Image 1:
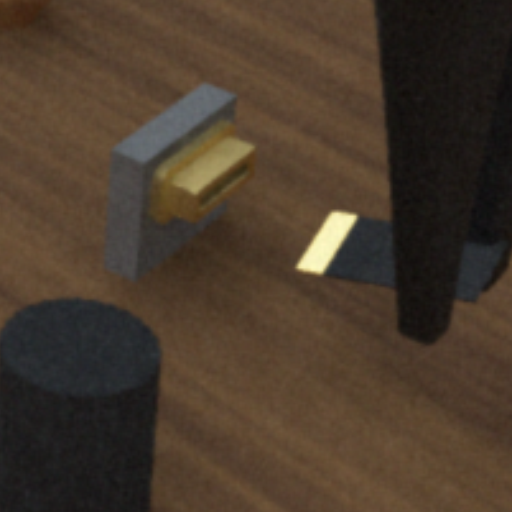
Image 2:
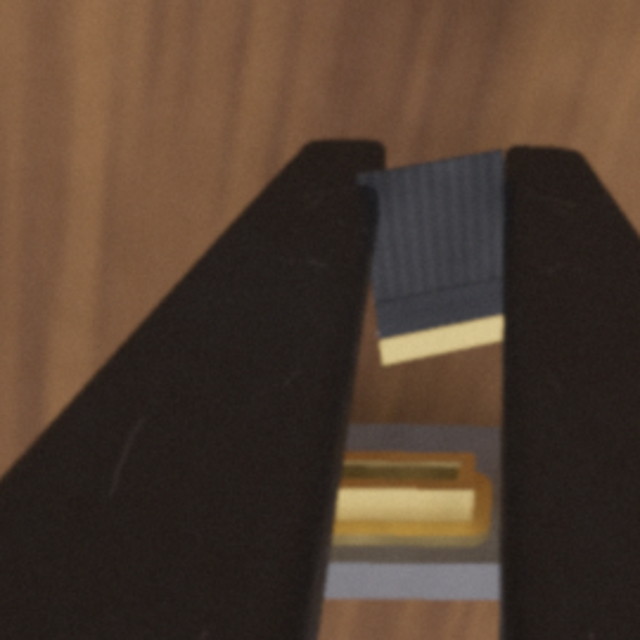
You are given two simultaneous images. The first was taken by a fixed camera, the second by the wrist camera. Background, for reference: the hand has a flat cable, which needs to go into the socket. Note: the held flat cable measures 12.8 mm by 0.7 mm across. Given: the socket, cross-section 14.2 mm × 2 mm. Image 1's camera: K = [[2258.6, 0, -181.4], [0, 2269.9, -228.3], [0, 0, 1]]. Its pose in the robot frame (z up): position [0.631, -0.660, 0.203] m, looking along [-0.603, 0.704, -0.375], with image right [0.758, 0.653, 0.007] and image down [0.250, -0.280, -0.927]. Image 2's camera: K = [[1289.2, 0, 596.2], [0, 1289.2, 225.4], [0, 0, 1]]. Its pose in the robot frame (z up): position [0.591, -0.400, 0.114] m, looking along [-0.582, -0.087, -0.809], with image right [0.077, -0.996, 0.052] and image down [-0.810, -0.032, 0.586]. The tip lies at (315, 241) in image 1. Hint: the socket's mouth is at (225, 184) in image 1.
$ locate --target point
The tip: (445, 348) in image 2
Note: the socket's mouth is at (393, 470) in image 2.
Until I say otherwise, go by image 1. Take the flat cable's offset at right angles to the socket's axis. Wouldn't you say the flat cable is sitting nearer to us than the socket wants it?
Yes
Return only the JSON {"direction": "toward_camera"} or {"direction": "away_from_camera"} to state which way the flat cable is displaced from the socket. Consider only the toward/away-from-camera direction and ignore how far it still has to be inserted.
{"direction": "toward_camera"}
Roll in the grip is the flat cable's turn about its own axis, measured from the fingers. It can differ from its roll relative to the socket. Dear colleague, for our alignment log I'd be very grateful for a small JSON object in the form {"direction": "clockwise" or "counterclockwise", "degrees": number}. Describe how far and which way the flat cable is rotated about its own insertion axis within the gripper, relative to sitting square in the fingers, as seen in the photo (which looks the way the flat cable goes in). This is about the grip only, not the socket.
{"direction": "counterclockwise", "degrees": 14}
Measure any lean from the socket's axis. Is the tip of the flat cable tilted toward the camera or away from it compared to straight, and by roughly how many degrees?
Away from the camera, 5°
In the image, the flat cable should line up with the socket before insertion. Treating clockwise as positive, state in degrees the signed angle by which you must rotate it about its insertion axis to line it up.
+14°
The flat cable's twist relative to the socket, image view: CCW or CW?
CCW
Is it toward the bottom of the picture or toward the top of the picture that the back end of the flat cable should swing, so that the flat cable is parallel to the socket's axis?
down
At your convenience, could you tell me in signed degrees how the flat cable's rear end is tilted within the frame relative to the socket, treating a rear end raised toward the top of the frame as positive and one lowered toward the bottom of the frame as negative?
+12°
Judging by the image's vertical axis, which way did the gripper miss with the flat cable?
Down
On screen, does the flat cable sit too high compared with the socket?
No
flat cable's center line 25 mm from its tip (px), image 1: (477, 269)
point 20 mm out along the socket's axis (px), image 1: (342, 233)
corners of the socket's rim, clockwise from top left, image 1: (201, 198), (250, 160), (249, 171), (200, 209)
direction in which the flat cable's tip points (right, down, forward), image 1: [-0.77, -0.02, 0.64]
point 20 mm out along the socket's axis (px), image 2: (390, 332)
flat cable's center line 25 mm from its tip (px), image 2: (431, 180)
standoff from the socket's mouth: 18.6 mm
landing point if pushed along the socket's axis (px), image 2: (444, 476)
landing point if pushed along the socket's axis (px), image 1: (207, 195)
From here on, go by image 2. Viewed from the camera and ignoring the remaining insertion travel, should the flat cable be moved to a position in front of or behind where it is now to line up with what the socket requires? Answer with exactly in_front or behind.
behind
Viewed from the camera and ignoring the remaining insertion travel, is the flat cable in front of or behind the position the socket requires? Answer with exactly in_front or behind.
in_front
